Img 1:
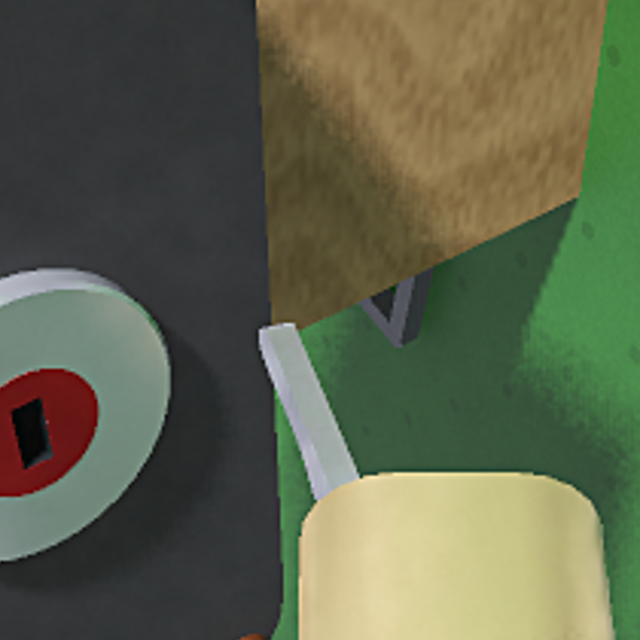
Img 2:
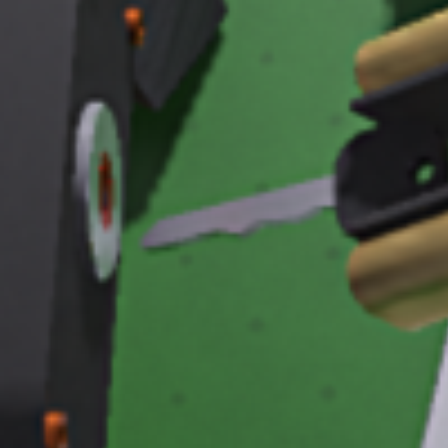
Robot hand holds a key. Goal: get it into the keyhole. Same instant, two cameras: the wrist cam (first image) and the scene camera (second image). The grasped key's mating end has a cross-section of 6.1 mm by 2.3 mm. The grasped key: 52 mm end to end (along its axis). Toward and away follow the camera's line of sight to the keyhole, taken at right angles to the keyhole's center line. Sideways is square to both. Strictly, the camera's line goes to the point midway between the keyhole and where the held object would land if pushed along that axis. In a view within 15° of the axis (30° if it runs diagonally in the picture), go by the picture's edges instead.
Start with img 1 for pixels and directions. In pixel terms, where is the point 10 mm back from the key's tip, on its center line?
(304, 412)

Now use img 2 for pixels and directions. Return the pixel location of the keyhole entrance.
(105, 191)

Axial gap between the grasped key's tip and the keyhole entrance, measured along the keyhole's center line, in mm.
2.3 mm

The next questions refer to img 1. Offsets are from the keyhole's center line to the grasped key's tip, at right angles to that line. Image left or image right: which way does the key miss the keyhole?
Image right

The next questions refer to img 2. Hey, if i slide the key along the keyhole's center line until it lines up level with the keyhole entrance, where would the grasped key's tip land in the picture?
(130, 245)

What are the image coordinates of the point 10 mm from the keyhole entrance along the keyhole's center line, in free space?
(171, 189)

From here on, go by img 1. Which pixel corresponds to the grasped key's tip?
(272, 335)

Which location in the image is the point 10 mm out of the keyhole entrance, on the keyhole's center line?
(97, 510)

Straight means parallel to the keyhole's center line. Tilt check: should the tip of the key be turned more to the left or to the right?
left

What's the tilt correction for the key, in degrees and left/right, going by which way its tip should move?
16° left

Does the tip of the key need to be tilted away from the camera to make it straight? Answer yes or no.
no

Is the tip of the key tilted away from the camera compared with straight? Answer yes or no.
yes

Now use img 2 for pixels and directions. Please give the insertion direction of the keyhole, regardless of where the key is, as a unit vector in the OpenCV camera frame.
[-1.00, 0.04, 0.06]

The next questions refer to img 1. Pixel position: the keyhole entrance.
(32, 434)

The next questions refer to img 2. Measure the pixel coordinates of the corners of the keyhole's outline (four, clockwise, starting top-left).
(105, 167), (108, 175), (105, 214), (102, 207)

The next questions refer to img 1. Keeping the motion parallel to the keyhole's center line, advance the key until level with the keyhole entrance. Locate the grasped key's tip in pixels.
(257, 319)

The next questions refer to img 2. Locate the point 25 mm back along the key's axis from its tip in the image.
(288, 208)

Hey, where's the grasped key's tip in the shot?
(145, 245)

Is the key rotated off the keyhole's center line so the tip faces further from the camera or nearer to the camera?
Further
